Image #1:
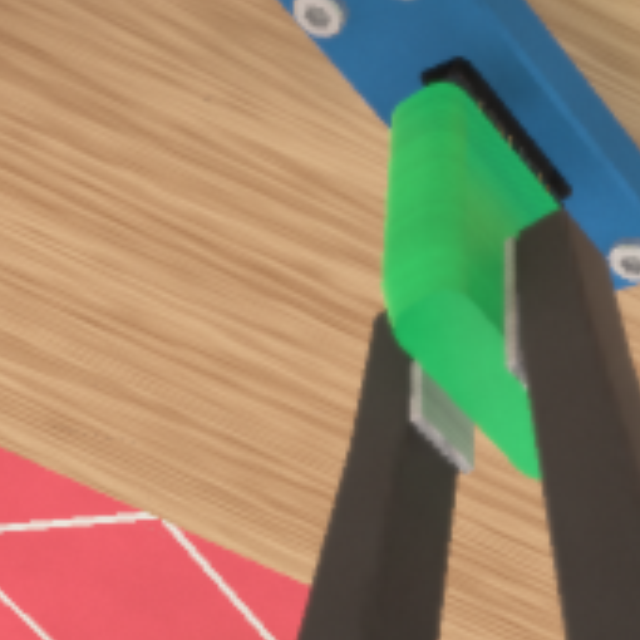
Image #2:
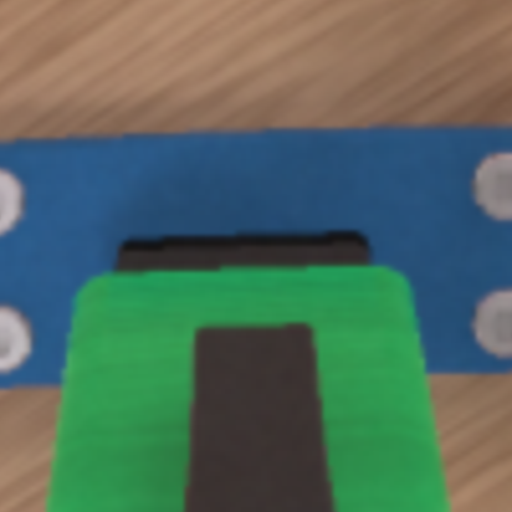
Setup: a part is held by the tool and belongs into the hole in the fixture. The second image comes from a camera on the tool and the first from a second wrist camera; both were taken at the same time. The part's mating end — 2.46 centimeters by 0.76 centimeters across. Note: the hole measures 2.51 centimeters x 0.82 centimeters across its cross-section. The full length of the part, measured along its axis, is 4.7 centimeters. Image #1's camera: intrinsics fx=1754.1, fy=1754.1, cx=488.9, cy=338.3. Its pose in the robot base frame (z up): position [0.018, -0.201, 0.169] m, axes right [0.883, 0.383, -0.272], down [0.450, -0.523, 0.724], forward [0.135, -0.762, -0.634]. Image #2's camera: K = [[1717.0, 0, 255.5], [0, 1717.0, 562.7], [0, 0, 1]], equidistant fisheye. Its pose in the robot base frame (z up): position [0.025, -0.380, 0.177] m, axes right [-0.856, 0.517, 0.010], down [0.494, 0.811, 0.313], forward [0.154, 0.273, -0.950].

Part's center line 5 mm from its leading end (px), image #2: (243, 306)
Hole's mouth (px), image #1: (497, 135)
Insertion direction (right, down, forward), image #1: [0.27, -0.72, 0.63]
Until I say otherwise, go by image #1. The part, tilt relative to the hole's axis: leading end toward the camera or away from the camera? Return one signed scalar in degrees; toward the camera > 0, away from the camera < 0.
-16.5
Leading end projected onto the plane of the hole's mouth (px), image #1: (497, 136)
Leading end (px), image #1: (489, 156)
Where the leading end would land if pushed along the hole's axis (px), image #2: (242, 274)
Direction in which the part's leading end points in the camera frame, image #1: [-0.01, -0.60, 0.80]
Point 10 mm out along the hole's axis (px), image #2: (244, 290)
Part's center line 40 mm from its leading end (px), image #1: (495, 347)
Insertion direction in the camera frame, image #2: [-0.01, -0.31, 0.95]
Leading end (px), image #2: (242, 280)
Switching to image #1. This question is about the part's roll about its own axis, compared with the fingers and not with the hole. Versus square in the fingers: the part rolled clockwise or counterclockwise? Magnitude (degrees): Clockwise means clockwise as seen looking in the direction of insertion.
0.0°
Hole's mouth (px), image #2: (244, 274)
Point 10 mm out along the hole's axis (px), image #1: (475, 187)
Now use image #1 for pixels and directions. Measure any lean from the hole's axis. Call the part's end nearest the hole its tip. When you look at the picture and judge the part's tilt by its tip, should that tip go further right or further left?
The tip should go further right.
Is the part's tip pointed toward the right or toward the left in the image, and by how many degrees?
Toward the left, 12.1°
